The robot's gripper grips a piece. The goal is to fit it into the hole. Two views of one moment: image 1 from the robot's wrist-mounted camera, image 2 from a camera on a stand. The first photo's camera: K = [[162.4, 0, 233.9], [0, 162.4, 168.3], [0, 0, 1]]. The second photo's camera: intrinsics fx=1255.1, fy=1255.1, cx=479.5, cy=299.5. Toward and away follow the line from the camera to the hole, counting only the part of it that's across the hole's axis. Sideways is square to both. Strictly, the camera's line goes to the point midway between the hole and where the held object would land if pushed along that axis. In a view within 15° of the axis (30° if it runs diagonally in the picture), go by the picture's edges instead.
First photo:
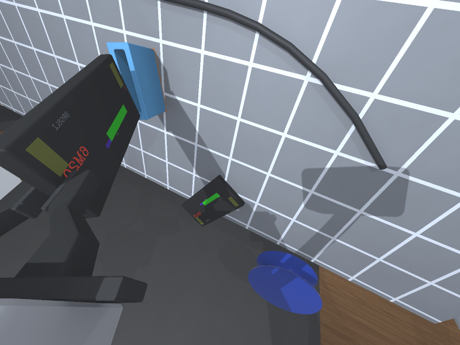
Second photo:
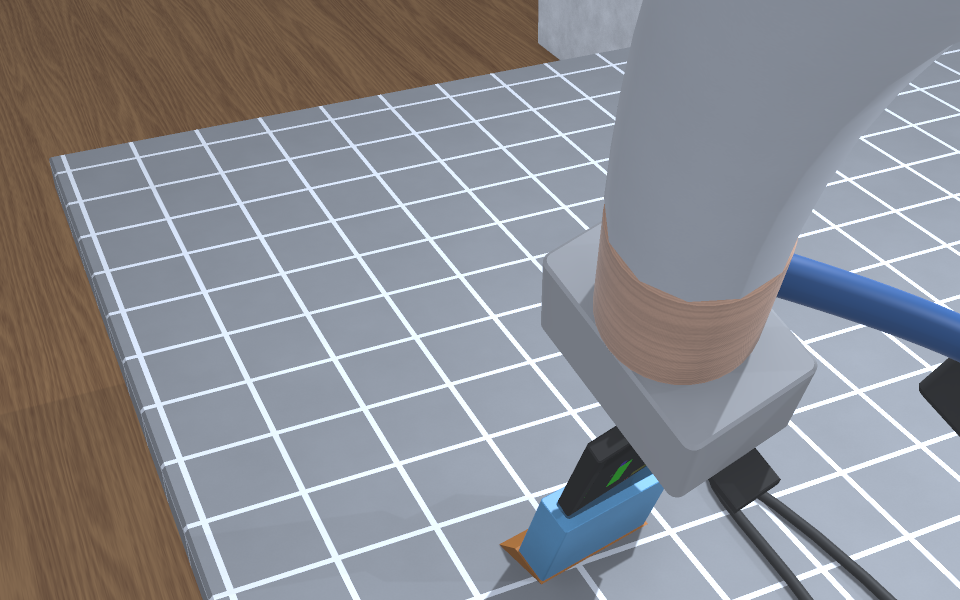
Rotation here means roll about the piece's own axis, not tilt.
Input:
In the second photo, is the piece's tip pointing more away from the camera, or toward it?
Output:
Away
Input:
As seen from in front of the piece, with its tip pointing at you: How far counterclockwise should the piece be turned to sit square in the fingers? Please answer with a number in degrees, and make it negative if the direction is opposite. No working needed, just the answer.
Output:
-1
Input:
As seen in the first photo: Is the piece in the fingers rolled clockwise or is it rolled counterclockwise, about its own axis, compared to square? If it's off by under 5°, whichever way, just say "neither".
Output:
neither
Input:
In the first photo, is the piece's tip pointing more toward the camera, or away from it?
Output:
Away
